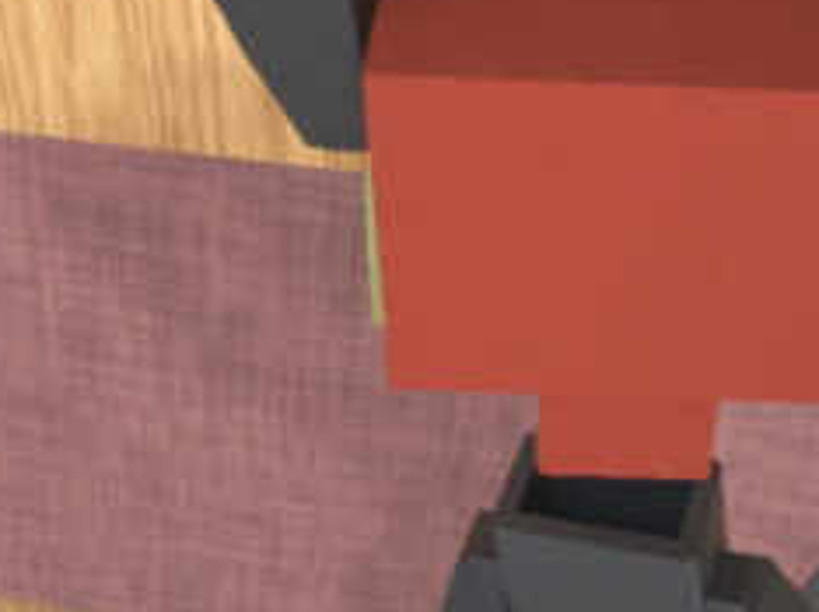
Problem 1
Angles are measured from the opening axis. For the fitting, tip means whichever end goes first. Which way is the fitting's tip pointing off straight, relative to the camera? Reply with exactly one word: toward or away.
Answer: away

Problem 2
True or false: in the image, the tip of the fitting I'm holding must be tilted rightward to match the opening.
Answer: True

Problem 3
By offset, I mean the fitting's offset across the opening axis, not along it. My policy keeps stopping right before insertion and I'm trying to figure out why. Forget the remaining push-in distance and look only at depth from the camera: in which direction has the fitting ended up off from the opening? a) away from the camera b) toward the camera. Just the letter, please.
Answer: b

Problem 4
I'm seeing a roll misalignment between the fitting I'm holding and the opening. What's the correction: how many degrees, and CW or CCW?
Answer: 15° CW

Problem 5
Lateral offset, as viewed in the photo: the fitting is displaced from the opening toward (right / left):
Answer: Right

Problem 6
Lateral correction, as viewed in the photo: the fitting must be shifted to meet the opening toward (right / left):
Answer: Left
